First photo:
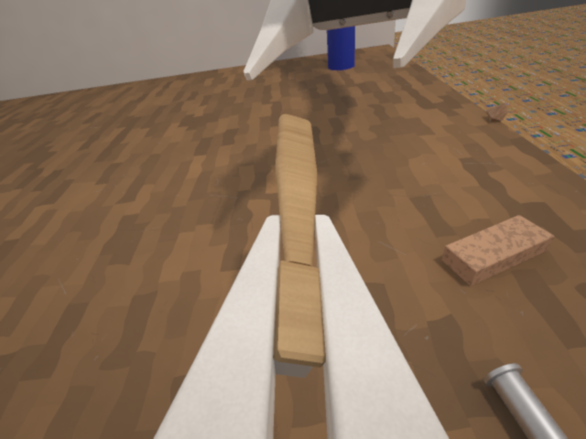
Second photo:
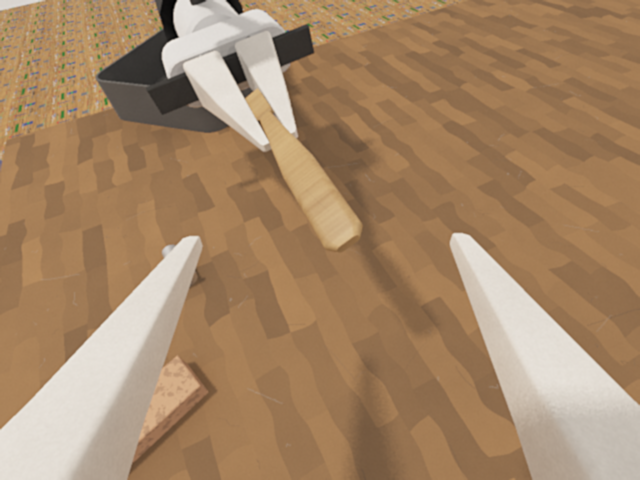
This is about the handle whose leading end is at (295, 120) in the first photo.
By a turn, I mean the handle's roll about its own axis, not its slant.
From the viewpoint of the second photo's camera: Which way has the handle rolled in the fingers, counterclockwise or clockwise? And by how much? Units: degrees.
18° counterclockwise

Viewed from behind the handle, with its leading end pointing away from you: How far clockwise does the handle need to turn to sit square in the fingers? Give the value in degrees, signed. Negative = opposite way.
-18

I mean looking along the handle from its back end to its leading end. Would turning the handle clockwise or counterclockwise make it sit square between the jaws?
counterclockwise

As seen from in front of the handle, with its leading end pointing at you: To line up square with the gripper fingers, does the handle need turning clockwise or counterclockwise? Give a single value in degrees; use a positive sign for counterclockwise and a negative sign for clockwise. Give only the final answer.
-18
